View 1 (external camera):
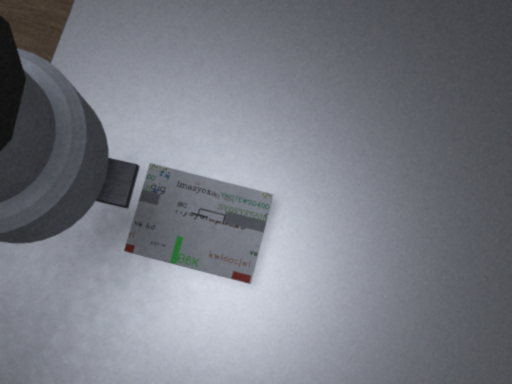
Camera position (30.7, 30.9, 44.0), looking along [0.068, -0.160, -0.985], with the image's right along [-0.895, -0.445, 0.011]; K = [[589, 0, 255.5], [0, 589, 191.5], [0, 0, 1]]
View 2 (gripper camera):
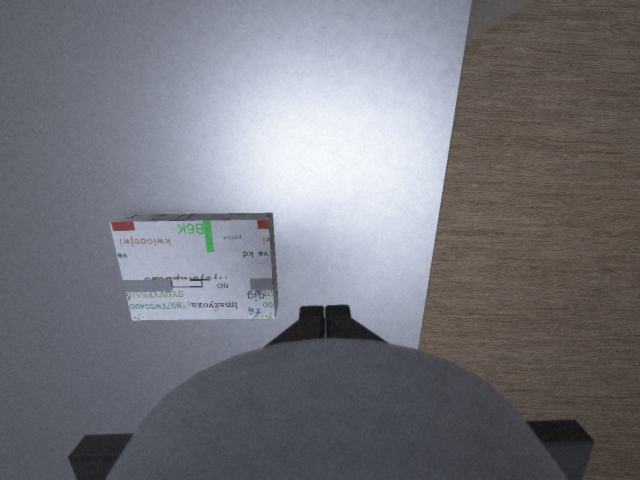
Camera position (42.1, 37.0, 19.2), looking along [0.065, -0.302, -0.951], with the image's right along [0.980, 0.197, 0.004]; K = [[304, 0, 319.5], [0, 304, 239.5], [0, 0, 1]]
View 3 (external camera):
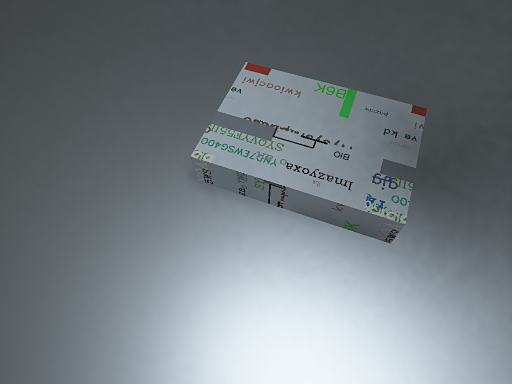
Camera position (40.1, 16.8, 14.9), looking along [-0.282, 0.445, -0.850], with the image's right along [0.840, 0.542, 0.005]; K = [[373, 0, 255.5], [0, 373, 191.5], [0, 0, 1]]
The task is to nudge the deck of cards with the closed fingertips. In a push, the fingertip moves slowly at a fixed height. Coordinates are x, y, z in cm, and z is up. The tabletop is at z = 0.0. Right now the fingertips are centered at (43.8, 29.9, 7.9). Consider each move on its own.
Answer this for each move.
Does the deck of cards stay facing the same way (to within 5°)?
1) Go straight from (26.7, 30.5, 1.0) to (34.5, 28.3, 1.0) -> Yes
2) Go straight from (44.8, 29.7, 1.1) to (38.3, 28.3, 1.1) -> Yes
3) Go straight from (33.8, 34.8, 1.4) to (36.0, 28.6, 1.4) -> Yes
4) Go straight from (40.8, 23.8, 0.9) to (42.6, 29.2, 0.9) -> No
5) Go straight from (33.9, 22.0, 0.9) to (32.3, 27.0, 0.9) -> No
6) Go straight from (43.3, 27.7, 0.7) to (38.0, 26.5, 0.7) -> No
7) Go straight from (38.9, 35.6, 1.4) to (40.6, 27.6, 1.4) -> No
